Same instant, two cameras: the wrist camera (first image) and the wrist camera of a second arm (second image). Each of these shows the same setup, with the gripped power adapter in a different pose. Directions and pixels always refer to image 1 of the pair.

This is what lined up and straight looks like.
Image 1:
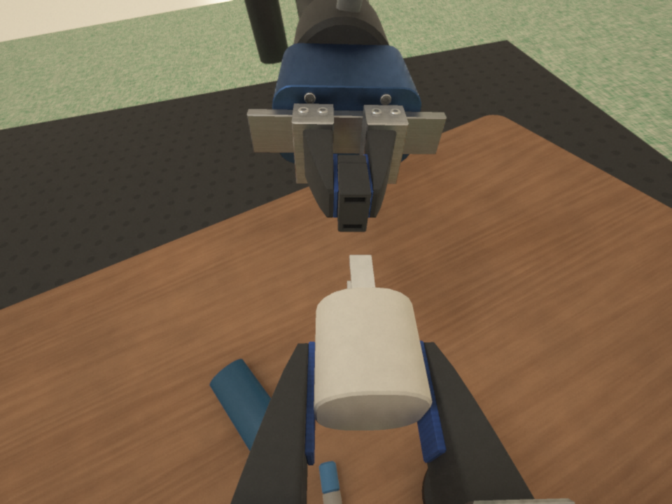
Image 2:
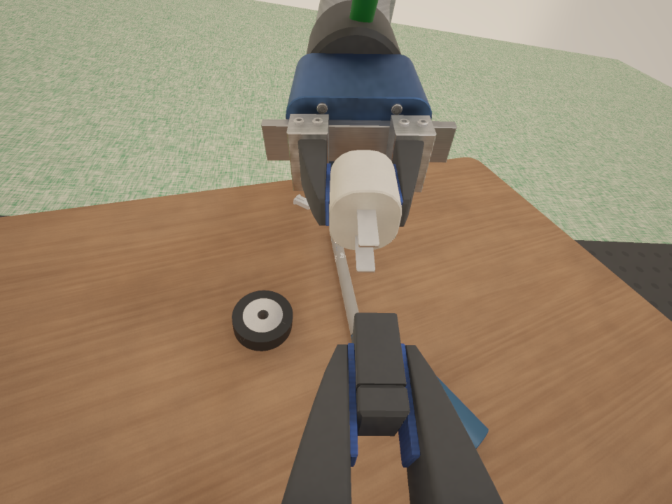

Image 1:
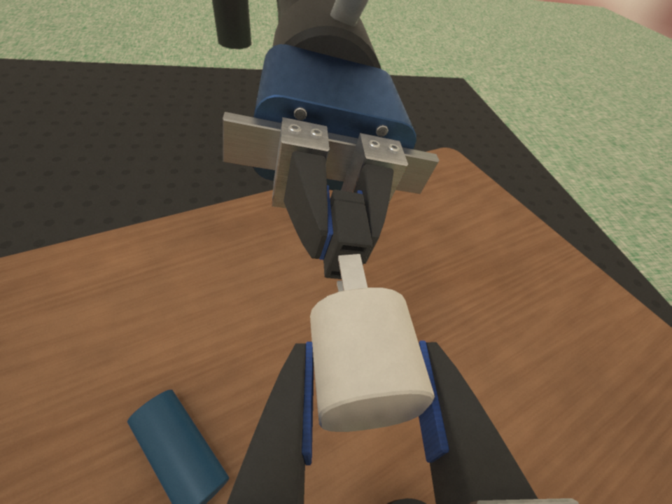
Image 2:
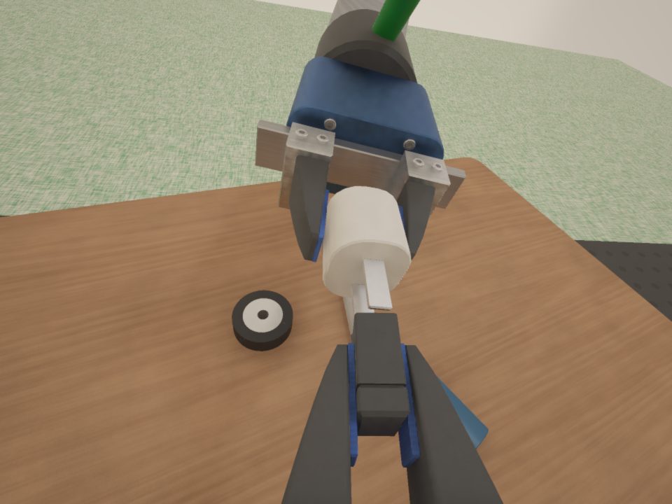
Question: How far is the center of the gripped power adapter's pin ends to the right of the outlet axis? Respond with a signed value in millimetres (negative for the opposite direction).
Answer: -0.2
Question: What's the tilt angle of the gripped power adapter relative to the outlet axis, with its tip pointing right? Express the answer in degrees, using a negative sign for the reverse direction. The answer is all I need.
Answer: -3.0
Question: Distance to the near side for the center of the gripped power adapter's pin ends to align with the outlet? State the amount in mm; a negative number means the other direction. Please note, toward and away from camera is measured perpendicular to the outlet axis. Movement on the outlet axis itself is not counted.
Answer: -0.2
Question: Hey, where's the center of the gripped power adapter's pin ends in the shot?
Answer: [347, 268]
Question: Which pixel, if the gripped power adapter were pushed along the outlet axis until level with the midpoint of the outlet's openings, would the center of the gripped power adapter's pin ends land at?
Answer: [346, 262]
